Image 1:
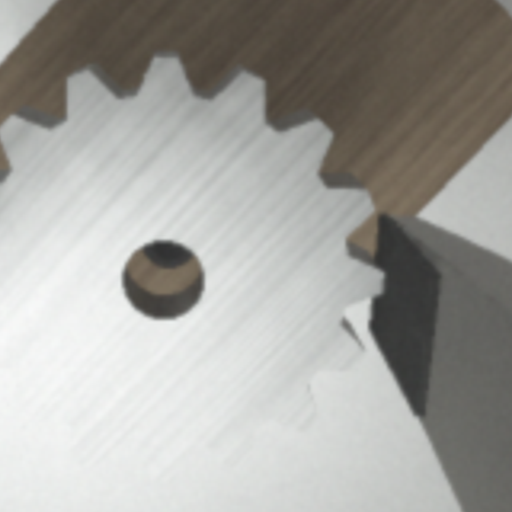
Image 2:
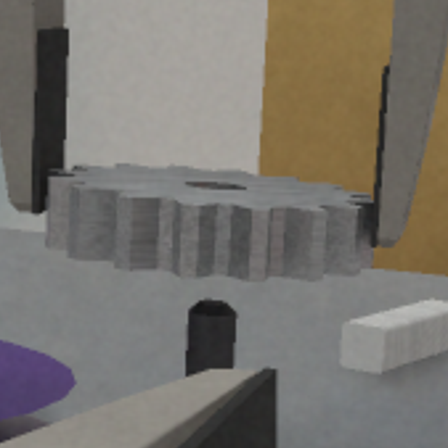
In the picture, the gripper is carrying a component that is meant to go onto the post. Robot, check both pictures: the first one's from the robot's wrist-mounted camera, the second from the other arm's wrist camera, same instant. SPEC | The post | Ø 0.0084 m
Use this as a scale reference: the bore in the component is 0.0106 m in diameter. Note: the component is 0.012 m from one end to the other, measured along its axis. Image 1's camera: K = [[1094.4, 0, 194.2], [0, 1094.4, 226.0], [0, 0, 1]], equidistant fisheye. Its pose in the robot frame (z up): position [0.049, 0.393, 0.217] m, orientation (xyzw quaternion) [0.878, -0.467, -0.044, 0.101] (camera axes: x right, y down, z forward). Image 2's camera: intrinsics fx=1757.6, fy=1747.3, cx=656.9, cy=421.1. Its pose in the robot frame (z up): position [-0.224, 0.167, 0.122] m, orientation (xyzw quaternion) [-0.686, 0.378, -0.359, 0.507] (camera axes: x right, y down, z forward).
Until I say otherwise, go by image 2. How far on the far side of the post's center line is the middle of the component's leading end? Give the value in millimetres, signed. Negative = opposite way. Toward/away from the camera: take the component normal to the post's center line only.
0

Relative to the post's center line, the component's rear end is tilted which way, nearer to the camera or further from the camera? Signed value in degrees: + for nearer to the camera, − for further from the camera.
0
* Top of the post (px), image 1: (169, 243)
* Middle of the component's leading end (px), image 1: (164, 257)
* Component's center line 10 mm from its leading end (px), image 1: (163, 276)
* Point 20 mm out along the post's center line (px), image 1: (168, 280)
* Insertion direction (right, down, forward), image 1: [-0.02, -0.22, 0.98]
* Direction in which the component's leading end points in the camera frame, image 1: [-0.02, -0.22, 0.98]
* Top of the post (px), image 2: (213, 302)
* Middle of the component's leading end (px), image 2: (212, 252)
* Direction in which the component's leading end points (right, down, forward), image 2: [-0.11, 0.97, 0.23]
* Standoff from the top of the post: 9 mm
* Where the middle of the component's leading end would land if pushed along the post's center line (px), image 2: (209, 301)
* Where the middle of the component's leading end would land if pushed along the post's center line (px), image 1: (164, 242)

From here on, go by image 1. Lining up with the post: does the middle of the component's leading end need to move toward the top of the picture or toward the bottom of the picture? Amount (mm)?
0 mm
